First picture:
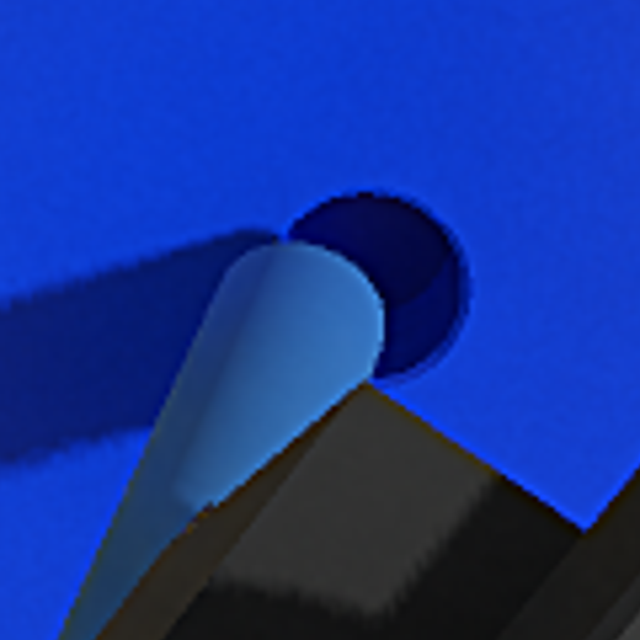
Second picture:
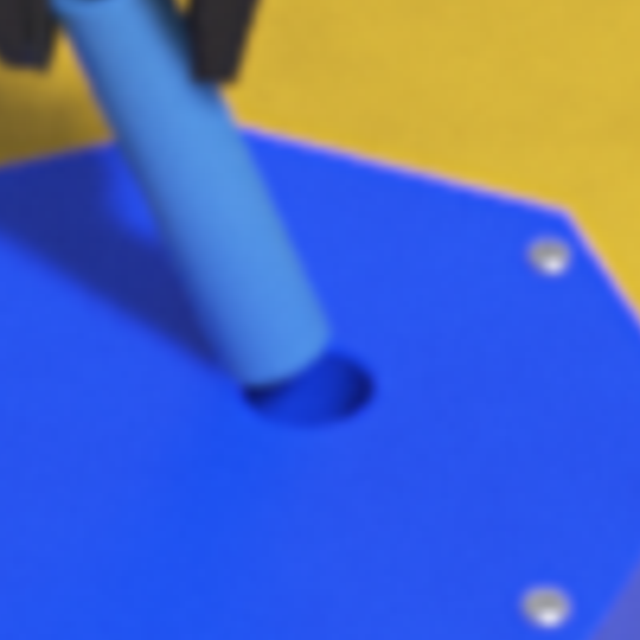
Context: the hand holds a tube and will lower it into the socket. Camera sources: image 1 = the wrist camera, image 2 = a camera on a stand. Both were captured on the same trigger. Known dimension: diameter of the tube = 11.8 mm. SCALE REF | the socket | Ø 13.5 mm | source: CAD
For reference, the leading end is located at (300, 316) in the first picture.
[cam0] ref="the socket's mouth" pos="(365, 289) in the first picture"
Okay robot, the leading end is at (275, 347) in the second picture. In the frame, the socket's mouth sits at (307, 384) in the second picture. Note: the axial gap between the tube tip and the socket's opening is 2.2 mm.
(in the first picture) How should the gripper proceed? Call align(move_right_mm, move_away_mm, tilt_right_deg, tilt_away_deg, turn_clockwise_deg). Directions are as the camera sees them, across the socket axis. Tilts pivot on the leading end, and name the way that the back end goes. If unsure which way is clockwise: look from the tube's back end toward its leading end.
align(4.5, -1.3, 12, -17, 0)

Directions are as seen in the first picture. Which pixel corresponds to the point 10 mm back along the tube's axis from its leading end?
(267, 398)

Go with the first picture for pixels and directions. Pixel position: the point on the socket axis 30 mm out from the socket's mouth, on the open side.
(371, 428)

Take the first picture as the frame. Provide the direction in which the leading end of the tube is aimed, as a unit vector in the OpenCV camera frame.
[0.26, -0.61, 0.75]

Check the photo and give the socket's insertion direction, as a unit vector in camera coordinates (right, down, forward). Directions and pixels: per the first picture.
[0.07, -0.37, 0.93]

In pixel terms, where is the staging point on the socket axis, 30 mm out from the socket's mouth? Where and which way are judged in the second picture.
(305, 146)

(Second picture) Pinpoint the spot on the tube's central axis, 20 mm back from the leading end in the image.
(204, 194)

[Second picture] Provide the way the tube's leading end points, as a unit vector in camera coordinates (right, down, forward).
[0.32, 0.80, 0.51]

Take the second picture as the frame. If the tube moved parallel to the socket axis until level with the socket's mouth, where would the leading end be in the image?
(276, 364)

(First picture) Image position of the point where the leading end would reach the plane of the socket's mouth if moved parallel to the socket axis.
(300, 307)
